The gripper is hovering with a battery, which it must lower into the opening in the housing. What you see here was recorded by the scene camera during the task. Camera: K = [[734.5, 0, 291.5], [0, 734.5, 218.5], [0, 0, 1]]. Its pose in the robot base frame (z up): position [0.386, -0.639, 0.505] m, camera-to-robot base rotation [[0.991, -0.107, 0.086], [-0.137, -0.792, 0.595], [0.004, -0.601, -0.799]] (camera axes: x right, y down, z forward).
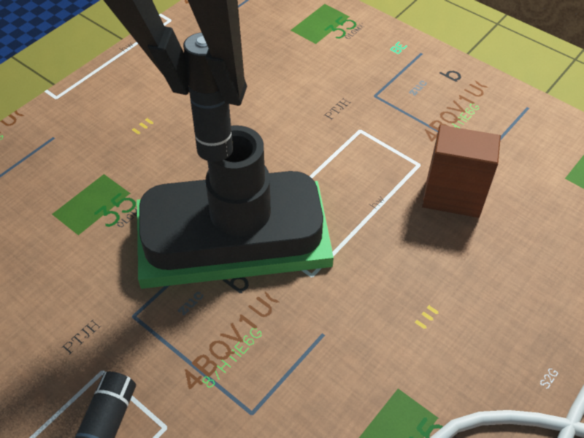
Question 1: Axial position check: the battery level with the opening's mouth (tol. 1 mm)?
No
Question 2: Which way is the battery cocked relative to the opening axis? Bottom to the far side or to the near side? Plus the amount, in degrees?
Near side, 5°
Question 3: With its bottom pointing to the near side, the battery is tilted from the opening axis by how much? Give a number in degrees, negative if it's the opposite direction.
5
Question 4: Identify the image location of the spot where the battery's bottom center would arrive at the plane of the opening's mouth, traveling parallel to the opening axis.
[216, 160]
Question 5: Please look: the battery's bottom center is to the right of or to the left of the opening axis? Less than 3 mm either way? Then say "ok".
Left
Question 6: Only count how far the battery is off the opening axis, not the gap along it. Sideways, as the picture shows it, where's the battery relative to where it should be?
Too far left
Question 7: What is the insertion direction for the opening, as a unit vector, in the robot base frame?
[0.00, 0.00, -1.00]
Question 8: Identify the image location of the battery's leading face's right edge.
[232, 148]
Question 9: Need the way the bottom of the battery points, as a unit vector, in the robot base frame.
[-0.01, -0.10, -1.00]
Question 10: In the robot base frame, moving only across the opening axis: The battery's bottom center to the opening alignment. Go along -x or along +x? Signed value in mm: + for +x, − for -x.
8.2
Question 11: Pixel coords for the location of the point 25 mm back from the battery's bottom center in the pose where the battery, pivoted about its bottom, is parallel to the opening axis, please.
[209, 104]
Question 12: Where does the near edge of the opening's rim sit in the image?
[236, 159]
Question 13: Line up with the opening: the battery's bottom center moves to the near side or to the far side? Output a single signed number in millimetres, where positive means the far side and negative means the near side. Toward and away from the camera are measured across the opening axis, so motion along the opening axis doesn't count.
6.7
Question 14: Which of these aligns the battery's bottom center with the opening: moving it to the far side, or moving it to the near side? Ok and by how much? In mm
Far side, 6.7 mm
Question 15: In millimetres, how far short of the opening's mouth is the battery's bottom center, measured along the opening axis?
6.1 mm
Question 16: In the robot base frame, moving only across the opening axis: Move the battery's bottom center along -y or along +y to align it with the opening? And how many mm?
+y, 6.6 mm
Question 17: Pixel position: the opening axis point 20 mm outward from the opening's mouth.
[231, 111]
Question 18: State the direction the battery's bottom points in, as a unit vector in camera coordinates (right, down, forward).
[0.00, 0.67, 0.74]
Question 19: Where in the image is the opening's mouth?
[234, 146]
